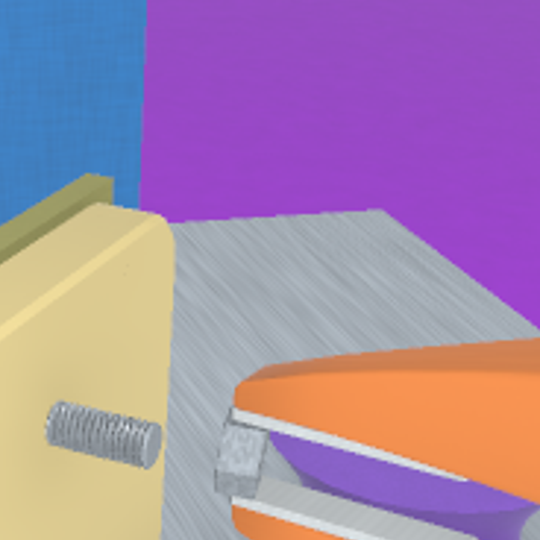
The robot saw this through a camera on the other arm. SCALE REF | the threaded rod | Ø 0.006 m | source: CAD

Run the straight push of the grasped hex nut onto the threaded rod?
Not yet. Tilt the grasped hex nut's rear end 2.2° toward the bottom of the picture and 11.5° to the near side, pivoting on its leading end. Move the grasped hex nut 1.8 mm toward the bottom of the picture and 2.8 mm to the near side. Then push it straight on.

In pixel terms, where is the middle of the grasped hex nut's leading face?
[222, 448]

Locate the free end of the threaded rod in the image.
[153, 446]

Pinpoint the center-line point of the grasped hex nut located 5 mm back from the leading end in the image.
[262, 456]

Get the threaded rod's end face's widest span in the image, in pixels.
47

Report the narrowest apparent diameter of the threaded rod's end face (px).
16

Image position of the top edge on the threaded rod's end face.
[159, 423]

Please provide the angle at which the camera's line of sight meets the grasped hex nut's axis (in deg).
84.7

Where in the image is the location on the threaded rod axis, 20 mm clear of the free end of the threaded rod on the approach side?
[308, 484]

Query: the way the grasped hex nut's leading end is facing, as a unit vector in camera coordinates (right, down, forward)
[-0.97, -0.21, 0.10]

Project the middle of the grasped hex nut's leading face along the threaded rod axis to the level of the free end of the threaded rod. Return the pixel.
[164, 434]
